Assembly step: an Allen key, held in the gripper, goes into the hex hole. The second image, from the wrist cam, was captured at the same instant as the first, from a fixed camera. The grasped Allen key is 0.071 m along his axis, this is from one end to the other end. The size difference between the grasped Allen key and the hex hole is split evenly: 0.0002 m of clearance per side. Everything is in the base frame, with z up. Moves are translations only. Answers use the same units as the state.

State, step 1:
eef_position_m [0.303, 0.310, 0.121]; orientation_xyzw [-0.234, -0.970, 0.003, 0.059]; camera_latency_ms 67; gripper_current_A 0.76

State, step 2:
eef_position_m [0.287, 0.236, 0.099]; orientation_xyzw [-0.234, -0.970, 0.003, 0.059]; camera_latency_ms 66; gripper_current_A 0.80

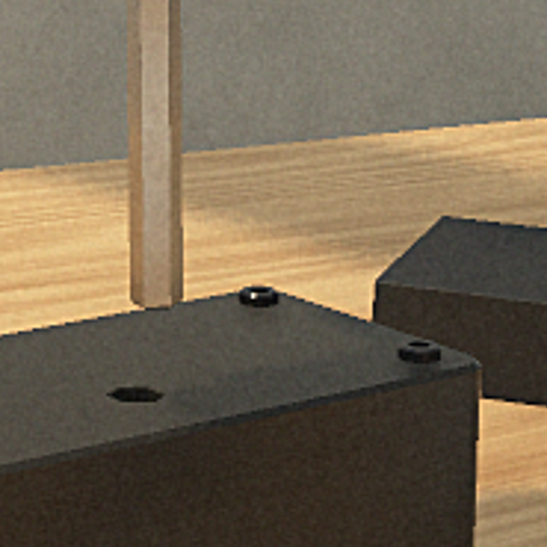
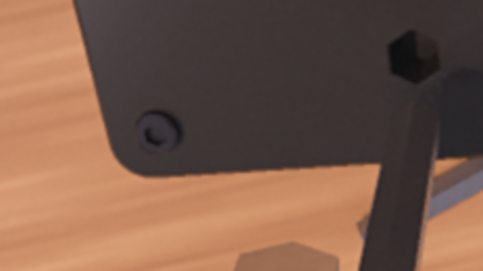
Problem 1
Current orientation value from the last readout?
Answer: [-0.234, -0.970, 0.003, 0.059]
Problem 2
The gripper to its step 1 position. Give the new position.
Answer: [0.303, 0.310, 0.121]
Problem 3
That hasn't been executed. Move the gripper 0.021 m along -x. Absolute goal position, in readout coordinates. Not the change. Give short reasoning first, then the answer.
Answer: Now at [0.287, 0.236, 0.099]
Move by [-0.021, 0.000, 0.000]
x: 0.287 - 0.021 = 0.266
y: 0.236 + 0.000 = 0.236
z: 0.099 + 0.000 = 0.099
=> [0.266, 0.236, 0.099]
